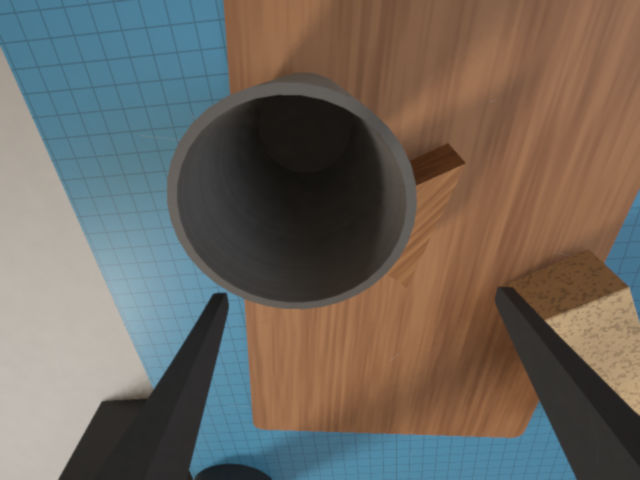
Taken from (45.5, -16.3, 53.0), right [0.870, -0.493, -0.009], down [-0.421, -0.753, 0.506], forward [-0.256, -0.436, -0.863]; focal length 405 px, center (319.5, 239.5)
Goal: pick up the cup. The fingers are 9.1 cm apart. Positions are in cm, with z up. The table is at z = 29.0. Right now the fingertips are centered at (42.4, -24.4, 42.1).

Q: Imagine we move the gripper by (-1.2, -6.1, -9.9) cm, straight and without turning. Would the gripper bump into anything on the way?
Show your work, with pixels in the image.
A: Path of the gripper's tip: (360, 295) to (374, 271)
Height above the table: 13.1 cm to 3.1 cm
After 2.1 cm, a finger hits the cup at (239, 288).
Answer: Yes.
